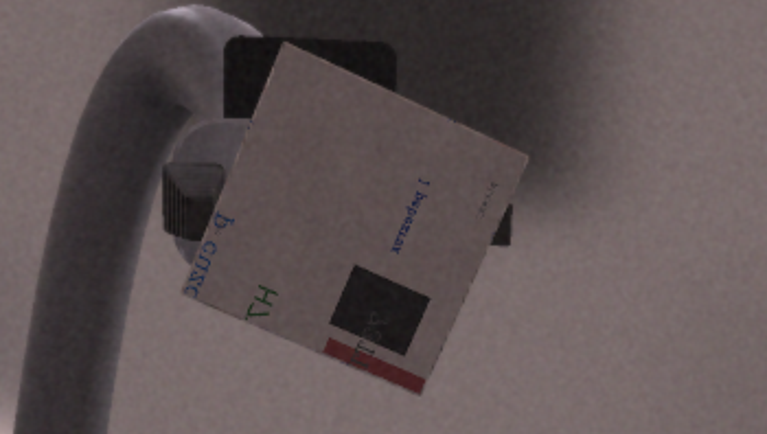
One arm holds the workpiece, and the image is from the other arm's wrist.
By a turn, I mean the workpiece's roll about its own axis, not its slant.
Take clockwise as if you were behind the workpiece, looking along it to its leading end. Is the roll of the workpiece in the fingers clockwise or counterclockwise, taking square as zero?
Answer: counterclockwise

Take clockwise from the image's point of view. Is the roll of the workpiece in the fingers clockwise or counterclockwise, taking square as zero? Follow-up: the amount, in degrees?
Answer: clockwise, 23°
